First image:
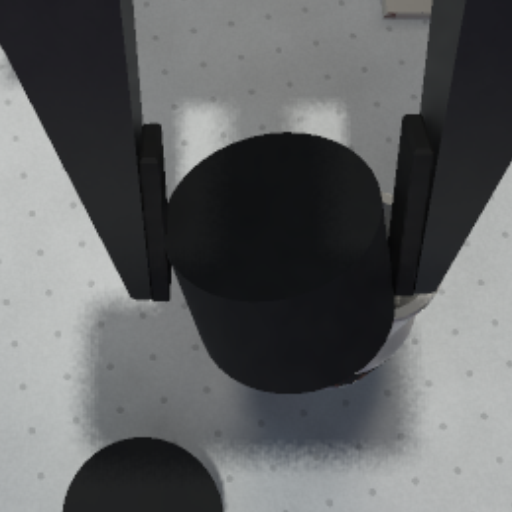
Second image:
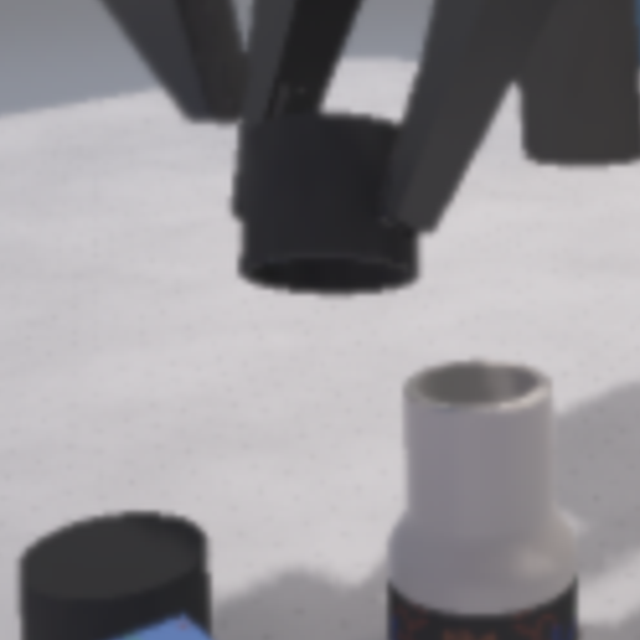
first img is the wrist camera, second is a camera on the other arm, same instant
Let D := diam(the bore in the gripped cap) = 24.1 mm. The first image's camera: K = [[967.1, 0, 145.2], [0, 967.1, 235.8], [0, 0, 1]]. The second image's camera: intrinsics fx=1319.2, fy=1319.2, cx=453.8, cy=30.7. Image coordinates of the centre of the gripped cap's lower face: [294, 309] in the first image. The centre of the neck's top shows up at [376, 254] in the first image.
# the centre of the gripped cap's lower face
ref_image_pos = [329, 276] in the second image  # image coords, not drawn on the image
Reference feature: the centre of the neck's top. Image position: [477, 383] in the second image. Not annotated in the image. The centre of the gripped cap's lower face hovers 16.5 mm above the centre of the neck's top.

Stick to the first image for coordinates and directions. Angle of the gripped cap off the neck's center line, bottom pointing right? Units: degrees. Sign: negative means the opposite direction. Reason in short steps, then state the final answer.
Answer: Bottom at [294, 309]
20 mm back along its center line: [271, 219]
If it were straight, that would be at [326, 268]
The difference has a component of 48.5 px left
At about 7.96 px/mm, that's 48.5 / 7.96 = 6.1 mm
Its top leans asin(6.1 / 20) = 18° that way, so its bottom points right
Answer: 18

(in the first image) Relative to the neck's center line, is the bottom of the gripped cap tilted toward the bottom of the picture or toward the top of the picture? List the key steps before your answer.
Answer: Bottom at [294, 309]
20 mm back along its center line: [271, 219]
If it were straight, that would be at [326, 268]
The difference has a component of 54.3 px toward the top of the picture
At about 7.62 px/mm, that's 54.3 / 7.62 = 7.1 mm
Its top leans asin(7.1 / 20) = 21° that way, so its bottom points toward the bottom of the picture
Answer: down

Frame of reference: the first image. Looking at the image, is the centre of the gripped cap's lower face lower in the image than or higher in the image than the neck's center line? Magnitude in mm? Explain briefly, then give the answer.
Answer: Bottom at [294, 309], neck at [376, 254]
Gap along the axis ≈ 16.5 mm
Pushed straight on, it lands at [274, 335]
Its miss has a component of 82.2 px toward the bottom of the picture
Scale that way ≈ 6.02 px/mm
Offset = 82.2 / 6.02 = 13.7 mm
Answer: 13.7 mm lower
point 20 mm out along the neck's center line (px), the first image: [414, 212]
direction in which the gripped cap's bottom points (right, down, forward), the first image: [0.26, 0.63, 0.73]
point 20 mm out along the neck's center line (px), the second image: [474, 253]
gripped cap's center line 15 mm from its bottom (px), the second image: [333, 181]
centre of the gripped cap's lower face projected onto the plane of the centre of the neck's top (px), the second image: [333, 382]

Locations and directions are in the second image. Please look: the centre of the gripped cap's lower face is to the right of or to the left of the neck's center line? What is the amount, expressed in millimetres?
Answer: 21.8 mm left

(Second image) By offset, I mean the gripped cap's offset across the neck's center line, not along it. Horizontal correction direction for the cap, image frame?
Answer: right

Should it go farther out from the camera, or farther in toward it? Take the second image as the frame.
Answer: Farther in toward the camera, 2.8 mm.

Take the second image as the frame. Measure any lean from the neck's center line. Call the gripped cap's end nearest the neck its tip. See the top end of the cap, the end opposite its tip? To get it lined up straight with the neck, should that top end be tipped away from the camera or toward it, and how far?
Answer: Toward the camera, 28 degrees.

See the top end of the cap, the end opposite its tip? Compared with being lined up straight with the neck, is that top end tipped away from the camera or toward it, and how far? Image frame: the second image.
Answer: Away from the camera, 28 degrees.
